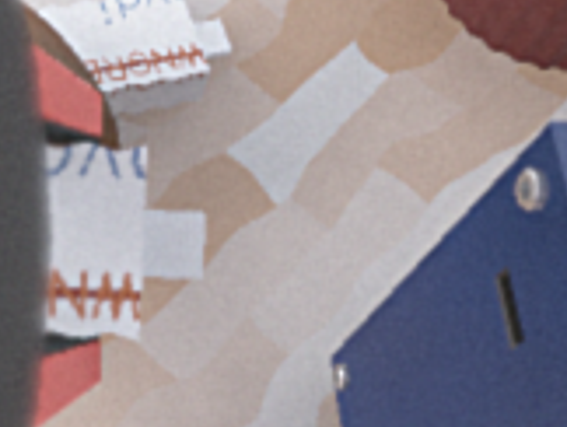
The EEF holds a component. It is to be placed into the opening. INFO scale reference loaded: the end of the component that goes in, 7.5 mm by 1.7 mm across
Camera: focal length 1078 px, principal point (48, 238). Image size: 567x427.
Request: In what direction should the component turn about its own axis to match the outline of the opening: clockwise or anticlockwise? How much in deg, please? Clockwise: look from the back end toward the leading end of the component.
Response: Anticlockwise, 25°
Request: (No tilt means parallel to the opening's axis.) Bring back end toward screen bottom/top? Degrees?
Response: Toward screen bottom, 2°
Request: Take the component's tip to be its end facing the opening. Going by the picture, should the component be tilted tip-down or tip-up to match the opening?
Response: tip-up
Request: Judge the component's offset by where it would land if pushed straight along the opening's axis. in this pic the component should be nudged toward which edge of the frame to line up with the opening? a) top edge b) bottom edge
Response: b
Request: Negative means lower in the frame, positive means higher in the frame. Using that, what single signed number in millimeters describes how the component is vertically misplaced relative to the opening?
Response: +7.3 mm
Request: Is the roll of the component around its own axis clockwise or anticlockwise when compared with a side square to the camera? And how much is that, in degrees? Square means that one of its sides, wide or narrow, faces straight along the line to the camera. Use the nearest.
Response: 0°
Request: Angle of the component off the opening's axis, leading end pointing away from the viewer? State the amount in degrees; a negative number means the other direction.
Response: -1
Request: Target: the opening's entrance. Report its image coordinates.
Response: (509, 307)
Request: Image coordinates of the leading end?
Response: (202, 245)
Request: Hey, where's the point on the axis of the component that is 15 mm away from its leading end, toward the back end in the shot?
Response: (71, 240)
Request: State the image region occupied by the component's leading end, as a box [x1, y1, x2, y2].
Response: [199, 212, 205, 279]
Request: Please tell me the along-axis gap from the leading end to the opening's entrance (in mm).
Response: 36.4 mm
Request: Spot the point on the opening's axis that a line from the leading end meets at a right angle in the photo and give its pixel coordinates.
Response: (202, 309)
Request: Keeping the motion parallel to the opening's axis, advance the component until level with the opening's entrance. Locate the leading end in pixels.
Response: (509, 245)
